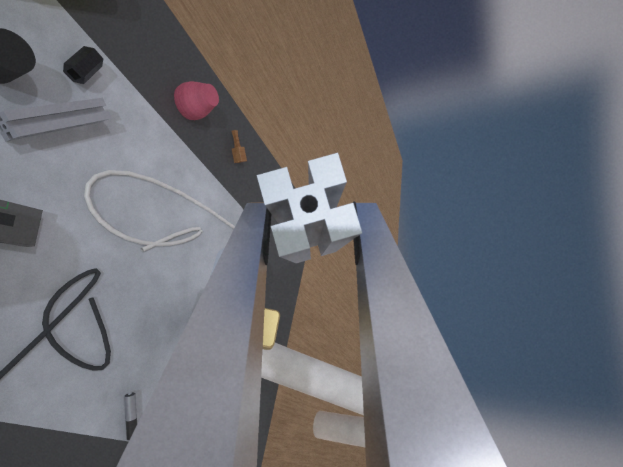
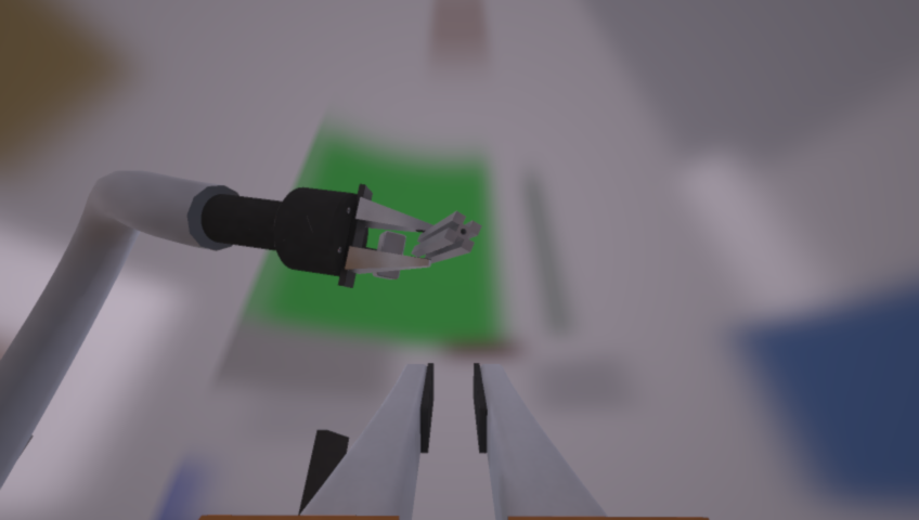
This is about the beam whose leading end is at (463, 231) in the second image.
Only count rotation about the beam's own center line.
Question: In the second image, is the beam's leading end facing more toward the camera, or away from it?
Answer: toward
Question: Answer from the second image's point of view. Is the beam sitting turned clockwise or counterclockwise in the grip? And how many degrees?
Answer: 16° clockwise
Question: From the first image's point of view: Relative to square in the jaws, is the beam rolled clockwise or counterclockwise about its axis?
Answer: counterclockwise
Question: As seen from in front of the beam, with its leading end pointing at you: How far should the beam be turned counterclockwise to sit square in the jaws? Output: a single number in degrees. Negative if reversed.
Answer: 16
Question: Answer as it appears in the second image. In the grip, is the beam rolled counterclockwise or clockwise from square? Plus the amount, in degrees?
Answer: 16° clockwise
